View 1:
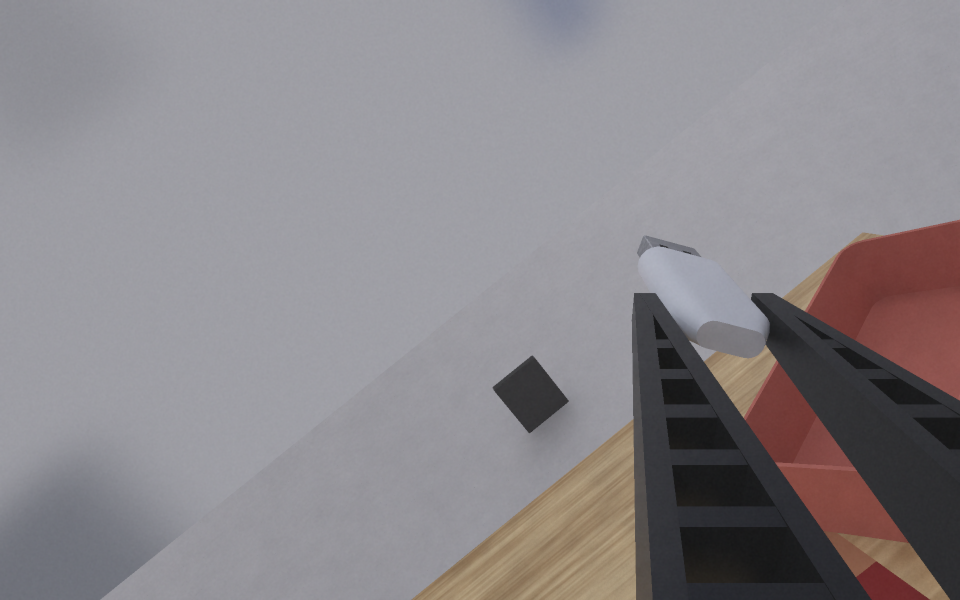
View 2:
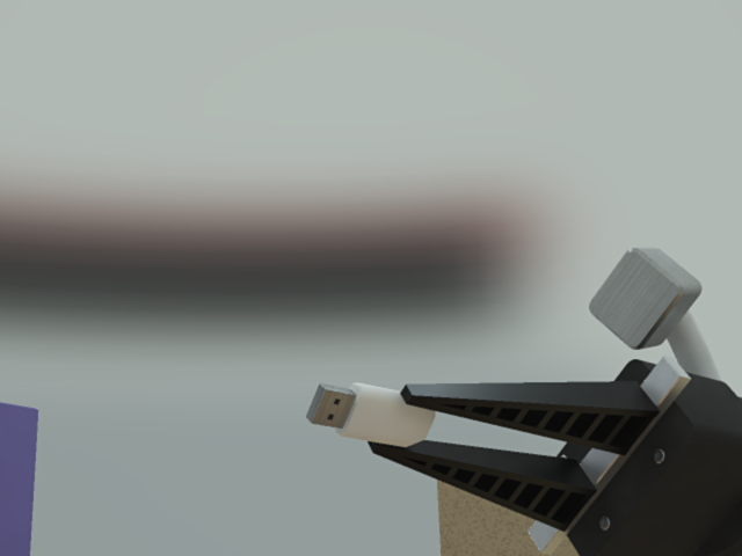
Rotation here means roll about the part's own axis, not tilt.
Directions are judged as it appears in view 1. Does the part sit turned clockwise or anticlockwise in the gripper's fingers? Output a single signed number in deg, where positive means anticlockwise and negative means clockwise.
-15
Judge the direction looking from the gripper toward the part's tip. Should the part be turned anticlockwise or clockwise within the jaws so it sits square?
anticlockwise
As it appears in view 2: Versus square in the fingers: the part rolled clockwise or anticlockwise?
anticlockwise
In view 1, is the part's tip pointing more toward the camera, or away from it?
away
